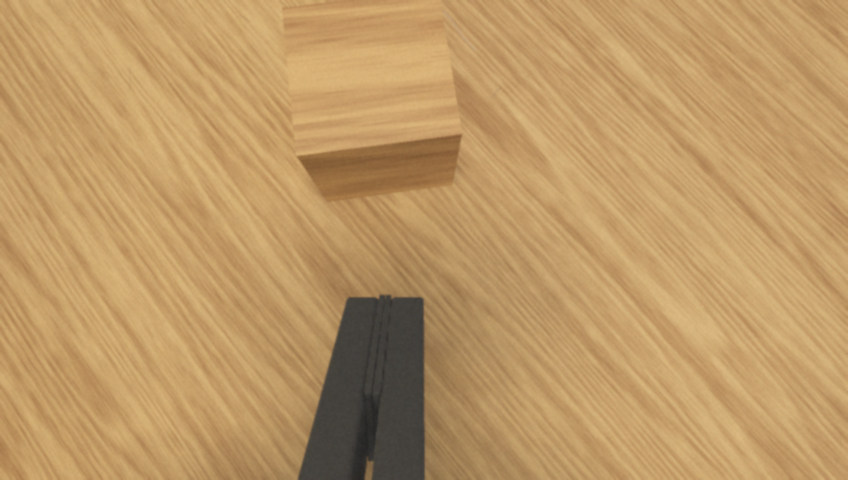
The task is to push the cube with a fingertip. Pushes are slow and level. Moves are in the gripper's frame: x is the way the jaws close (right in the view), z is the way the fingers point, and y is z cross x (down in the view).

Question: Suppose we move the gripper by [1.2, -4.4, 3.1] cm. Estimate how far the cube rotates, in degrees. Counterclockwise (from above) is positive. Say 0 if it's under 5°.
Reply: 14
